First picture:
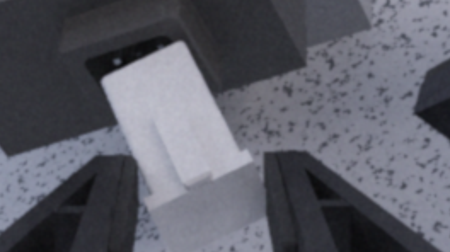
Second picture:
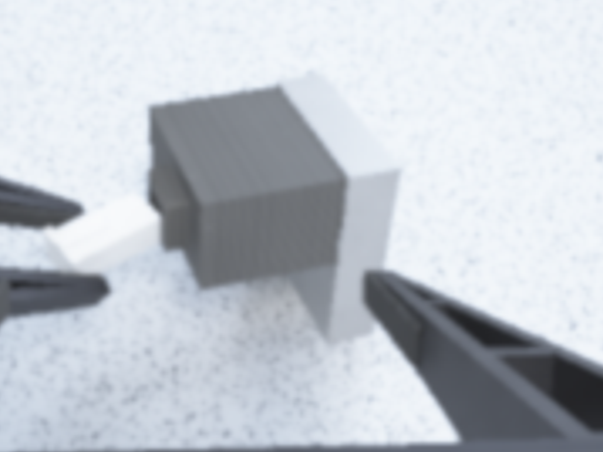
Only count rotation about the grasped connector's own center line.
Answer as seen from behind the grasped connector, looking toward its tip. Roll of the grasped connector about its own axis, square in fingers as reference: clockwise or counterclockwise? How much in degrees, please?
counterclockwise, 18 deg
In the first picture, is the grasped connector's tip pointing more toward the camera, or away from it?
away
